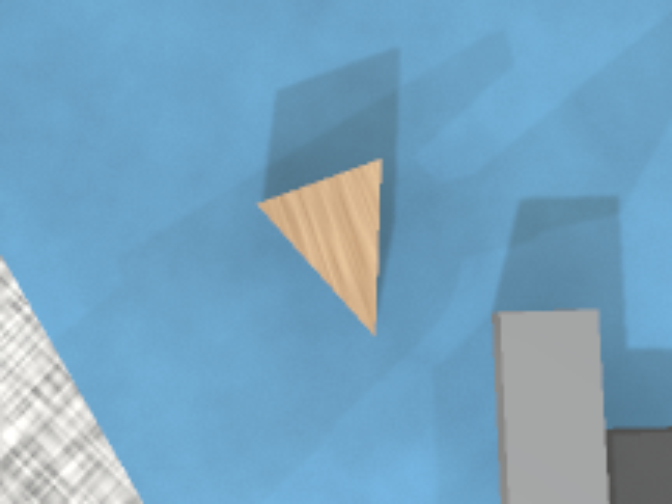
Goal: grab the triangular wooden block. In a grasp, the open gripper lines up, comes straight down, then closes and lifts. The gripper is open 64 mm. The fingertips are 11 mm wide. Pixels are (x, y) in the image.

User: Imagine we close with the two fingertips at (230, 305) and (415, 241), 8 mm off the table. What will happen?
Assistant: It's held firmly, and lifts cleanly.
